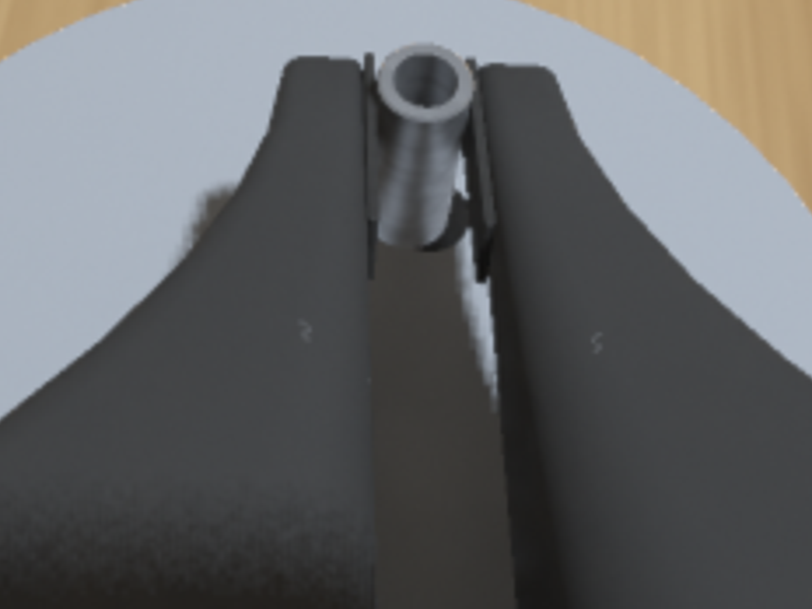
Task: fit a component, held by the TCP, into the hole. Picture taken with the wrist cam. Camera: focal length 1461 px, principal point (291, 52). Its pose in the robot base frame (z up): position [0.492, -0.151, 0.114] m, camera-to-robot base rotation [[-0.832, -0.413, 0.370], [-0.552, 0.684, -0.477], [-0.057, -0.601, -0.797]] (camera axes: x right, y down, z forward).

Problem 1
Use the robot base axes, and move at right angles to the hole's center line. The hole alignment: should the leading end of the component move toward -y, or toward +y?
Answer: -y
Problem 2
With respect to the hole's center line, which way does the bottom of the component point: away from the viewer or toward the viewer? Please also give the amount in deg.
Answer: 0°
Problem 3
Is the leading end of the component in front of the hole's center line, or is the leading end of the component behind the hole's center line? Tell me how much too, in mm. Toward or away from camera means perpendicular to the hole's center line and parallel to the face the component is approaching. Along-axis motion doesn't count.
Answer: 4 mm in front
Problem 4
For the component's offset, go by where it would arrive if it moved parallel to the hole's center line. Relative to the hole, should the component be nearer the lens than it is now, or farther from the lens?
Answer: Farther
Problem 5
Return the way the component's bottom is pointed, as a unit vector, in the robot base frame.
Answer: [0.07, 0.03, -1.00]
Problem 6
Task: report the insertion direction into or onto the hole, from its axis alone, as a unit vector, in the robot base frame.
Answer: [0.00, 0.00, -1.00]
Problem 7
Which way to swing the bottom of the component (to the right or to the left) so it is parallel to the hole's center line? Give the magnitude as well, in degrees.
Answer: 4° right
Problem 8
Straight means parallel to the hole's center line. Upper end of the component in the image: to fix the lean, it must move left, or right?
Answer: left
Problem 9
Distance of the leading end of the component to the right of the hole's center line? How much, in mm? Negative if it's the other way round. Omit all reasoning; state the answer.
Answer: -2
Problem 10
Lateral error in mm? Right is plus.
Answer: -2 mm
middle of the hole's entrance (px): (429, 215)
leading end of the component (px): (405, 210)
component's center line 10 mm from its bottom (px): (417, 133)
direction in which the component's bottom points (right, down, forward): [-0.02, 0.59, 0.80]
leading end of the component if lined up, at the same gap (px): (430, 169)
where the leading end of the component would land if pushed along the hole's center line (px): (405, 255)
